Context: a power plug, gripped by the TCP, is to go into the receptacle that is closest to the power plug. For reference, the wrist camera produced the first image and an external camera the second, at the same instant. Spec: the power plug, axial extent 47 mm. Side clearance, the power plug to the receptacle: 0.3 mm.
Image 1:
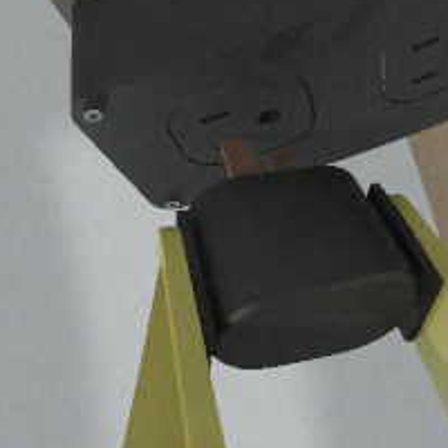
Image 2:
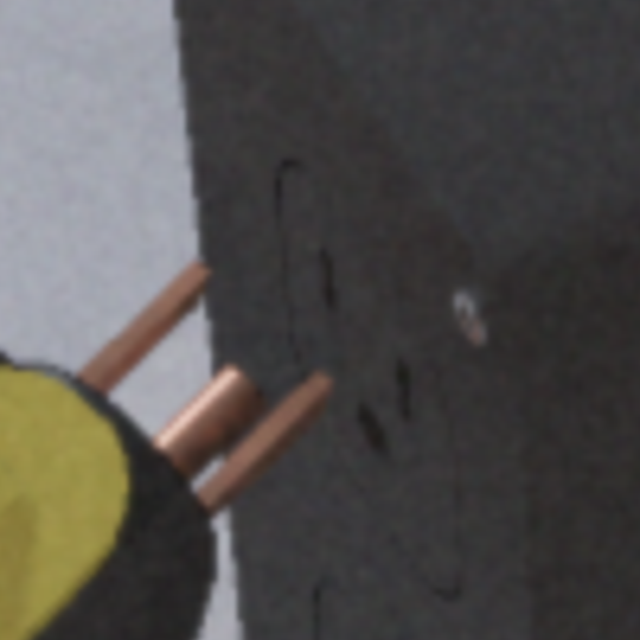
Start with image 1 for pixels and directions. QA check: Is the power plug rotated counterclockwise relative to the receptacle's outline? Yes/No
No
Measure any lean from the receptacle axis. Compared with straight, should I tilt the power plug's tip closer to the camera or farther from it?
Closer to the camera.
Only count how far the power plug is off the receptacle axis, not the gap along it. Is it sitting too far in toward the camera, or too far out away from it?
Too far out away from it
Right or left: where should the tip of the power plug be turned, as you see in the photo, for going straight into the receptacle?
right
